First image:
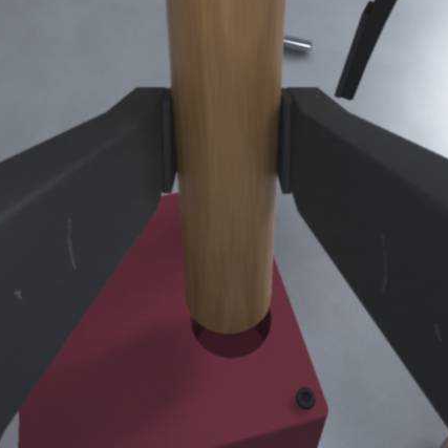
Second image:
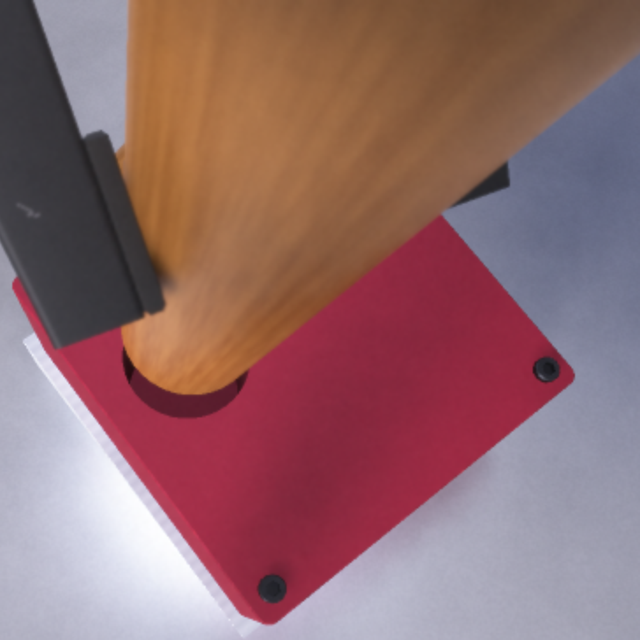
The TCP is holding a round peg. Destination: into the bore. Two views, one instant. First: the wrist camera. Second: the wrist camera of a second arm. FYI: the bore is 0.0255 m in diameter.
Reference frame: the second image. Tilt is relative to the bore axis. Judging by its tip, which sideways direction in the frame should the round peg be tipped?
Right

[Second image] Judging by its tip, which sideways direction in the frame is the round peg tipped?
Left

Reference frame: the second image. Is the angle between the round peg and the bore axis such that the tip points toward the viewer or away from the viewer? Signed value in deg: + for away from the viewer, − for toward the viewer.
+8

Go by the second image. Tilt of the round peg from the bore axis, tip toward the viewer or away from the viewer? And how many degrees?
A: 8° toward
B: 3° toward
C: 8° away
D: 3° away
C

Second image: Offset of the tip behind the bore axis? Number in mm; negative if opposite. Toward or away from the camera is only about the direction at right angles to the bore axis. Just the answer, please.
+1

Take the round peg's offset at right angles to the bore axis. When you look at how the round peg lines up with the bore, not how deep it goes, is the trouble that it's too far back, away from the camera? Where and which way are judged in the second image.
Yes

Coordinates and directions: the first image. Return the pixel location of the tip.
(228, 294)

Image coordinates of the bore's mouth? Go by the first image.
(230, 316)

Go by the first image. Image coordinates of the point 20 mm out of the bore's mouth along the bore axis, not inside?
(230, 282)

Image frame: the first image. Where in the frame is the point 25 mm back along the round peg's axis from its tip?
(227, 234)

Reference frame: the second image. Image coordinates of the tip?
(191, 325)

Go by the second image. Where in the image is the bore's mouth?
(186, 356)

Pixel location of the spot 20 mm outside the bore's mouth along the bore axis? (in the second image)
(189, 321)

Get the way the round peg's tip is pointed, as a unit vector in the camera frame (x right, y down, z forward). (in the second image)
[-0.16, 0.08, 0.98]

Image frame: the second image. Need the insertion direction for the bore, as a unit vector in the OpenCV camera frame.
[-0.10, 0.22, 0.97]

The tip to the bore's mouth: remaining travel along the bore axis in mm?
15 mm

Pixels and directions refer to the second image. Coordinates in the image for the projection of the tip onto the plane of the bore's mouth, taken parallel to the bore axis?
(188, 351)

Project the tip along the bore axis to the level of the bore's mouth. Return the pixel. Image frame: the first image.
(228, 318)

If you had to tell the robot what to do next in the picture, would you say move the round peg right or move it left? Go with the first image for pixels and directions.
I'd say move it right.

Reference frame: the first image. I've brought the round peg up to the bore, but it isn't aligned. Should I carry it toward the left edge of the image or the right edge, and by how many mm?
The right edge, 1 mm
